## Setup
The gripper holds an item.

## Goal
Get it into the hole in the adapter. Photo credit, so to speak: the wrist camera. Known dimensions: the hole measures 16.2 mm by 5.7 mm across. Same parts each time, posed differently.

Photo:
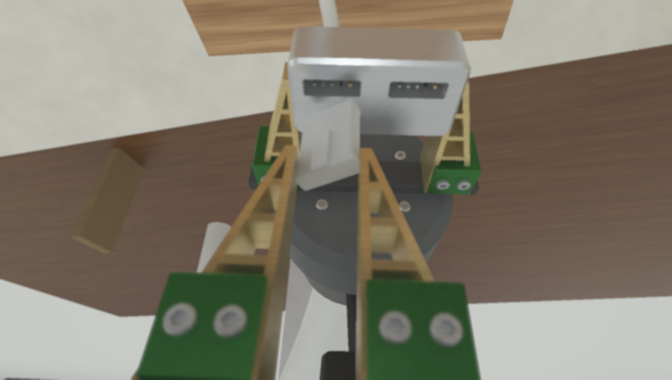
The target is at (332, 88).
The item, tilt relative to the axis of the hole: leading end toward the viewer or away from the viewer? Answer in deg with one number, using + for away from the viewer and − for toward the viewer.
0
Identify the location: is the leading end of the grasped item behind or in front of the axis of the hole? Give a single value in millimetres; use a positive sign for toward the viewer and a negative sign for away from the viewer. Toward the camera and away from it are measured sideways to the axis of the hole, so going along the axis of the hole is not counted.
-4.4
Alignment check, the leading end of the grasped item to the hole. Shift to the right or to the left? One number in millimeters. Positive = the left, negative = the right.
0.3
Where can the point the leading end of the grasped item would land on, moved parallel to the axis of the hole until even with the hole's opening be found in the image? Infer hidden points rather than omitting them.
(332, 100)
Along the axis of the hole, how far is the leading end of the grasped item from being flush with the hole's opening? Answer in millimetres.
5.6 mm

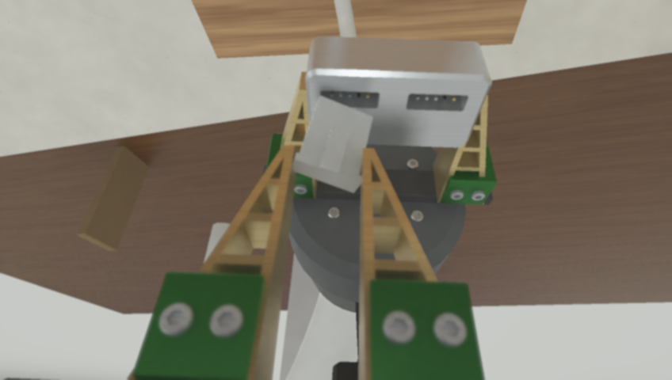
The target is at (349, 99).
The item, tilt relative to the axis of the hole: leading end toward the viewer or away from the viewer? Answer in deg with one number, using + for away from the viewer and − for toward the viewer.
-6
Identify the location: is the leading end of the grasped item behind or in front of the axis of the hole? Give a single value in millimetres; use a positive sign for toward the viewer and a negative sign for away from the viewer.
-1.7
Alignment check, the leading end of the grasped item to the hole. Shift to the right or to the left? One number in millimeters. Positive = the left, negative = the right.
-1.3
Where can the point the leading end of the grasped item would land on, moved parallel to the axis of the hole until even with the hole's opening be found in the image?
(344, 104)
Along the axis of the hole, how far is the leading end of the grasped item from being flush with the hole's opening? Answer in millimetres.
2.8 mm

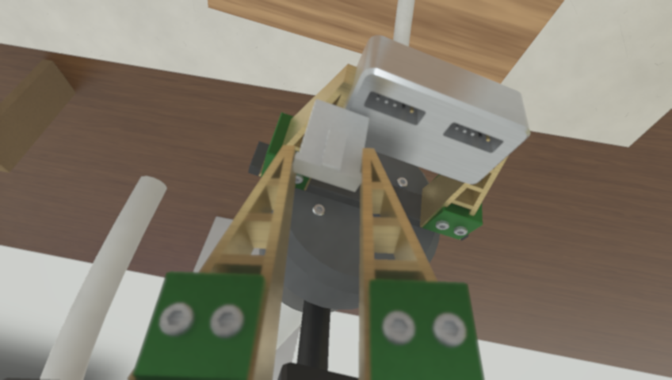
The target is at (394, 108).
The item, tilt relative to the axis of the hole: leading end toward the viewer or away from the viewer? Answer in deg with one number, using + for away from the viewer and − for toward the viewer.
-2
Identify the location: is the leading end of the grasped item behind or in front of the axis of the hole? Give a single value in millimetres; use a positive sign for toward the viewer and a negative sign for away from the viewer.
-4.4
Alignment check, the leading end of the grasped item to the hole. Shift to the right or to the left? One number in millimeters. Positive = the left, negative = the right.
-14.3
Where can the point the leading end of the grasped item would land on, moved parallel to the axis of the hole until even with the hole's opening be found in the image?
(340, 113)
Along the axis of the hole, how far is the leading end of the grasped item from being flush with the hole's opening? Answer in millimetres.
0.2 mm
